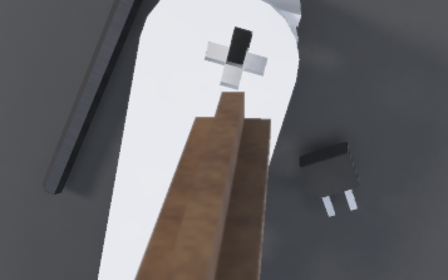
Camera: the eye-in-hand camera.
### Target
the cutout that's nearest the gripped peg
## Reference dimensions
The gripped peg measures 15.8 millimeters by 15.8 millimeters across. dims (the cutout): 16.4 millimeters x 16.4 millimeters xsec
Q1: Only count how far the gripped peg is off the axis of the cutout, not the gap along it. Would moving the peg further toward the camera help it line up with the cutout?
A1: Yes

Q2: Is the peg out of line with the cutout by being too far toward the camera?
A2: No

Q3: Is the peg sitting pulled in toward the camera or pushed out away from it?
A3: Pushed out away from the camera, 1.7 mm.

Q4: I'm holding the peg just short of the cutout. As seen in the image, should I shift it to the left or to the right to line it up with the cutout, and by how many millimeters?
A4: To the left, 2.6 mm

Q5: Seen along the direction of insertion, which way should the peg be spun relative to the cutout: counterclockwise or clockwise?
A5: It should be spun clockwise.

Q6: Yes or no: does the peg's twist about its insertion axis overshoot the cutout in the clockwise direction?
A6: No
